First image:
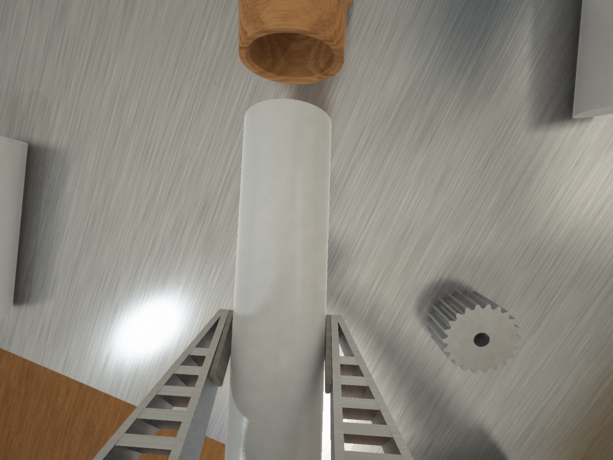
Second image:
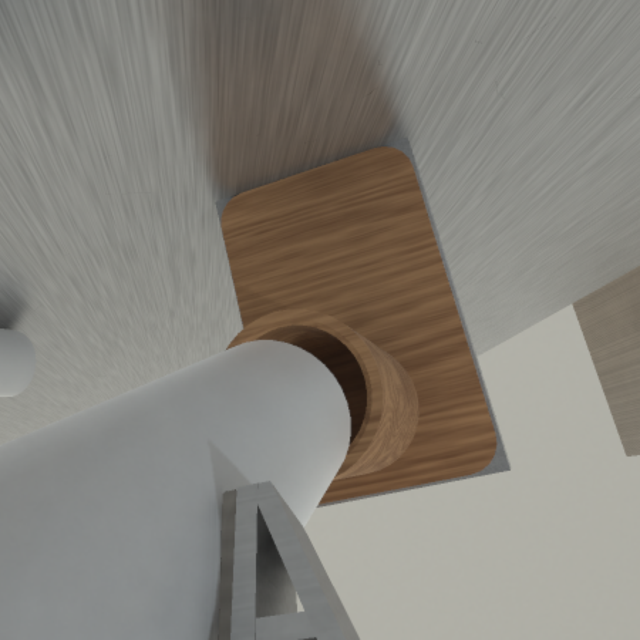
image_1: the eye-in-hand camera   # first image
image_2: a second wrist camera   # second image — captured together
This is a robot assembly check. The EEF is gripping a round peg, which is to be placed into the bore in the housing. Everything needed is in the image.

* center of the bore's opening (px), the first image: (291, 61)
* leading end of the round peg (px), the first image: (288, 124)
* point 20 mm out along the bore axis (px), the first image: (290, 120)
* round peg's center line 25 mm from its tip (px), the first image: (285, 195)
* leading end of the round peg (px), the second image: (268, 421)
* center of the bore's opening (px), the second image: (294, 395)
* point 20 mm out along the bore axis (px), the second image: (266, 389)
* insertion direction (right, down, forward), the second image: [0.38, 0.21, 0.90]
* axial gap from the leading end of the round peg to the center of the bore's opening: 23.2 mm
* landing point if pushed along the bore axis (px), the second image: (300, 424)
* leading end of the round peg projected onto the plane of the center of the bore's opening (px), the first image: (290, 52)

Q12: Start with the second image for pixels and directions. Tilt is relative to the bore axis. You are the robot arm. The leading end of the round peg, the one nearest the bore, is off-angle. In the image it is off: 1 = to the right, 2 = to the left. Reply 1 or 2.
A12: 2

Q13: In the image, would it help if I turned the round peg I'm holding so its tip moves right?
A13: Yes

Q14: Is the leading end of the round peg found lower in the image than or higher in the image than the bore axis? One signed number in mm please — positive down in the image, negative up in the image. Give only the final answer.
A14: 6.0

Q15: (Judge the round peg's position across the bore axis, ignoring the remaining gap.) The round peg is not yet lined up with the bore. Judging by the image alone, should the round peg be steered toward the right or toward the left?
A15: Toward the left

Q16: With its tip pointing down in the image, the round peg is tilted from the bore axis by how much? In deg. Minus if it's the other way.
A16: -13

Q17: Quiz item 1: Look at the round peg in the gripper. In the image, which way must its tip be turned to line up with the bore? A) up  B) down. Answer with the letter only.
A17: B

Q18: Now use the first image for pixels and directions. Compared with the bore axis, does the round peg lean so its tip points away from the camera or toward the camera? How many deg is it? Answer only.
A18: away, 13 degrees

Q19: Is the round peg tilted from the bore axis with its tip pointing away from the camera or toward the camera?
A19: away

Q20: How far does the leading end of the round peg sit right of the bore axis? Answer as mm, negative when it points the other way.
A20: -0.6
